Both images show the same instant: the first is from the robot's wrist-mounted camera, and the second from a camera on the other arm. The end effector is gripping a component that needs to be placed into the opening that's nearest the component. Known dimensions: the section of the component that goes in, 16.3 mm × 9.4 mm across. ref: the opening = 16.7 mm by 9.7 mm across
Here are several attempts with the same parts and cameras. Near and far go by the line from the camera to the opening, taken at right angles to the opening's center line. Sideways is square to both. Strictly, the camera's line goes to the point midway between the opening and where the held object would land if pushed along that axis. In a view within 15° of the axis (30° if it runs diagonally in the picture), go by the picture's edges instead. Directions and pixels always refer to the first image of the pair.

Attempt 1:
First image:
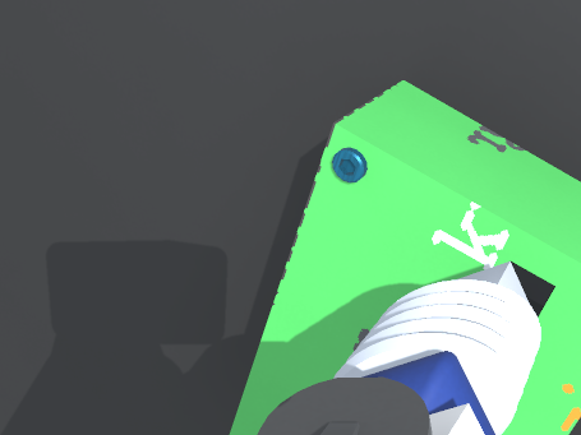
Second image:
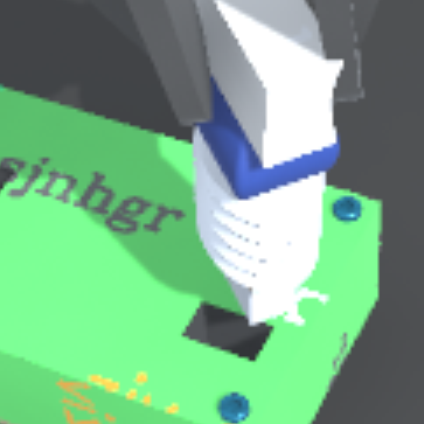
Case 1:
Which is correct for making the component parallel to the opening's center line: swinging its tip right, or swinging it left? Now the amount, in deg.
Right, 2°
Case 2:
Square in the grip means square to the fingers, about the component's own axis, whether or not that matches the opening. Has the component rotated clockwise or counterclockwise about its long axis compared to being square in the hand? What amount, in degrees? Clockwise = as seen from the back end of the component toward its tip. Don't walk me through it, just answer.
Counterclockwise, 22°
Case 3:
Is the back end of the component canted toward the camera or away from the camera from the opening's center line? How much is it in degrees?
Toward, 6°
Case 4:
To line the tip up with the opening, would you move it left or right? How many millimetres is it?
Right, 6 mm
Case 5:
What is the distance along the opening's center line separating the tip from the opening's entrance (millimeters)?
9 mm

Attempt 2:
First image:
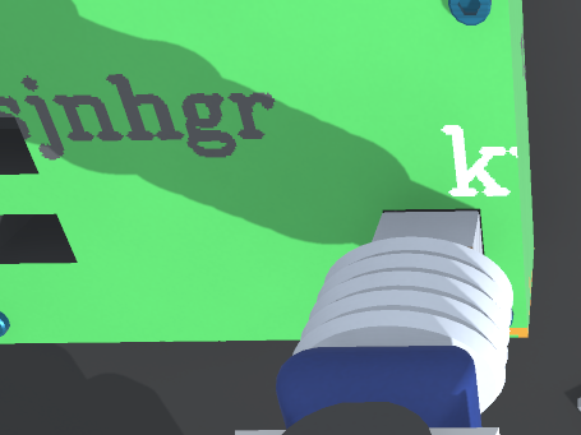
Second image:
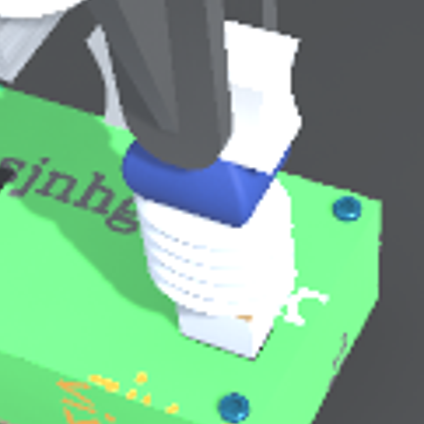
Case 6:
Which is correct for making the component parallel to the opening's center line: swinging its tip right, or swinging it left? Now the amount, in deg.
0°
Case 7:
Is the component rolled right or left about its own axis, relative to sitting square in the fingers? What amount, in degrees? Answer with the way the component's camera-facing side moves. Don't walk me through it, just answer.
0°
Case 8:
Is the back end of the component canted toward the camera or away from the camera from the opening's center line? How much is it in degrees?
0°
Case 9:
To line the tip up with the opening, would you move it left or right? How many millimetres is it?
0 mm
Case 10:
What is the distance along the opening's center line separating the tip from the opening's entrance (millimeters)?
0 mm

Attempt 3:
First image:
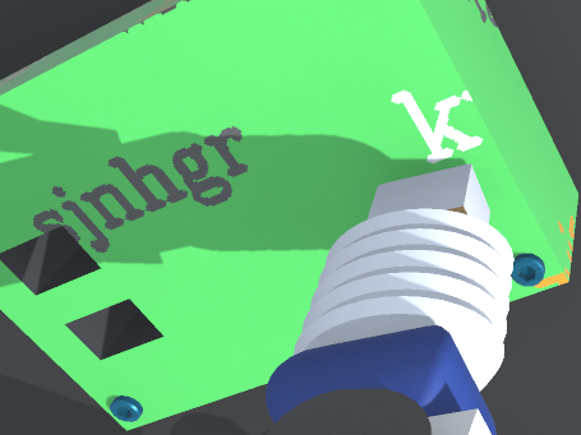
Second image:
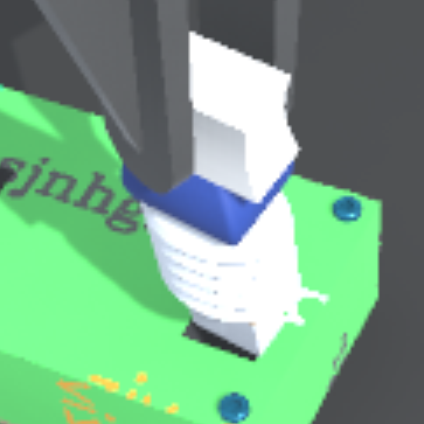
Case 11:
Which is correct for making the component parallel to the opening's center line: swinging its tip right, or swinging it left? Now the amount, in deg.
Right, 4°
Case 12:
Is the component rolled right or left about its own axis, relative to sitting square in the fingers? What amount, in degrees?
Left, 14°
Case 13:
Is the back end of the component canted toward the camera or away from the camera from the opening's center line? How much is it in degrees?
Away, 4°
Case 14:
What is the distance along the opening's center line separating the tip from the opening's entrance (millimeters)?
1 mm
